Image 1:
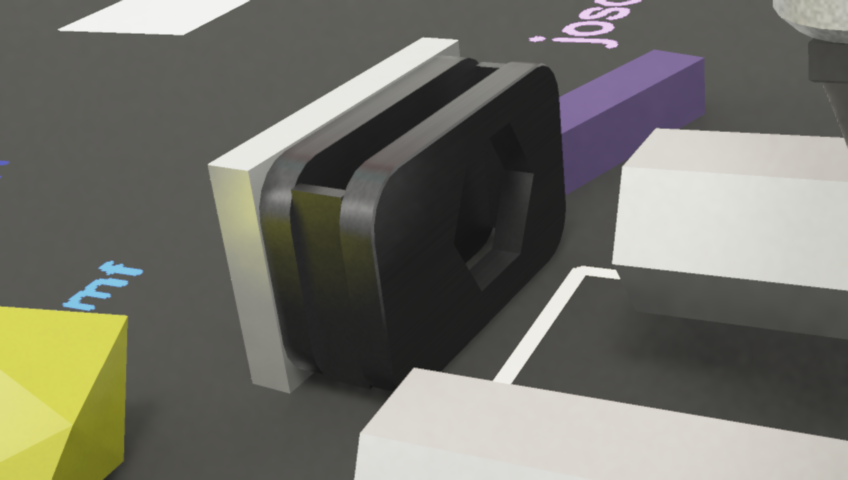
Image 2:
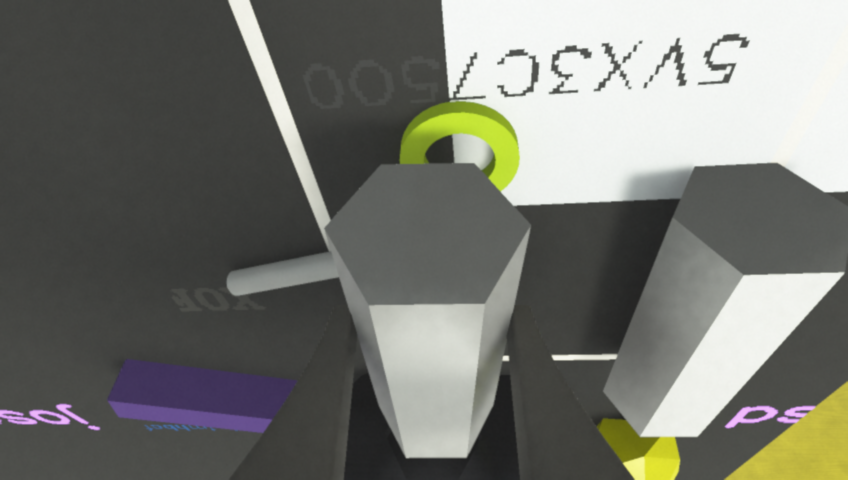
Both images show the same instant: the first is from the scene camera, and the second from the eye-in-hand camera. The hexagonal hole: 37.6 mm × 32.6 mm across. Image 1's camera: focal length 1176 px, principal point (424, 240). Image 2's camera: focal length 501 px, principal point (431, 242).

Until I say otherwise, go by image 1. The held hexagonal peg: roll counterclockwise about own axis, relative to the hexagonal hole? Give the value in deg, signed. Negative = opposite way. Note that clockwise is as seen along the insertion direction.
2
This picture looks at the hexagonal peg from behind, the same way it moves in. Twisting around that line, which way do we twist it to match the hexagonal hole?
Clockwise.
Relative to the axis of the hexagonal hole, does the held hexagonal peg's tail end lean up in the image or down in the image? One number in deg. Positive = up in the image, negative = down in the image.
3
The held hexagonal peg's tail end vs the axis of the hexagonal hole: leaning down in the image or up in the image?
Up
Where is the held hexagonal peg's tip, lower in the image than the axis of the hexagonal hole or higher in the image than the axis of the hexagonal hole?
Higher
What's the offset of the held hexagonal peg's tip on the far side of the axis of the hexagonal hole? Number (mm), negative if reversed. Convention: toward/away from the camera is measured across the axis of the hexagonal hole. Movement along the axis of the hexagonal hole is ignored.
-2.0
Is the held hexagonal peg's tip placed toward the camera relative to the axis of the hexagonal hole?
Yes
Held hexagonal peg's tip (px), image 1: (646, 220)
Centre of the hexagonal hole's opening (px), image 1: (495, 206)
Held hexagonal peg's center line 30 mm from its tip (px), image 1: (796, 233)
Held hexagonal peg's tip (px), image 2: (436, 405)
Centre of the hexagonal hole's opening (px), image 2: (433, 434)
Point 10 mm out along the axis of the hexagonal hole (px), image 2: (433, 425)
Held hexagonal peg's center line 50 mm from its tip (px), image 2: (432, 335)
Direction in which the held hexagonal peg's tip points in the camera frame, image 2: [0.02, 0.61, 0.80]
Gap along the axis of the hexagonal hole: 35.3 mm
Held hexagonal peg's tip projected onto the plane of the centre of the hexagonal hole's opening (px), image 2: (435, 441)
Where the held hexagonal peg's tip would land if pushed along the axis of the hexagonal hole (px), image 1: (492, 197)
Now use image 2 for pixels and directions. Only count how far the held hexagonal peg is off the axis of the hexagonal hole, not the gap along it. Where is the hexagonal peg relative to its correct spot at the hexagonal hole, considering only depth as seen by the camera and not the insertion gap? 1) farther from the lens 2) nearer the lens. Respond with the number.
2
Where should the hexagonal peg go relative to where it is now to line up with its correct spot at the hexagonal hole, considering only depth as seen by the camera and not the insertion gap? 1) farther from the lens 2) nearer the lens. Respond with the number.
1
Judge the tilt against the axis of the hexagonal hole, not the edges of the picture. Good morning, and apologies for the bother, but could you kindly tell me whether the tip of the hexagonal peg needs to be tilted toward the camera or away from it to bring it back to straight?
Toward
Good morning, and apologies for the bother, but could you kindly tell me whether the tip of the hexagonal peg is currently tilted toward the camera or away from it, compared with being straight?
Away
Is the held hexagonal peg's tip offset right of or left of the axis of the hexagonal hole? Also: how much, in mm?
Right, 0.8 mm
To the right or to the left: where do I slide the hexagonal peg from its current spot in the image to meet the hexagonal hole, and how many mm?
To the left, 0.8 mm
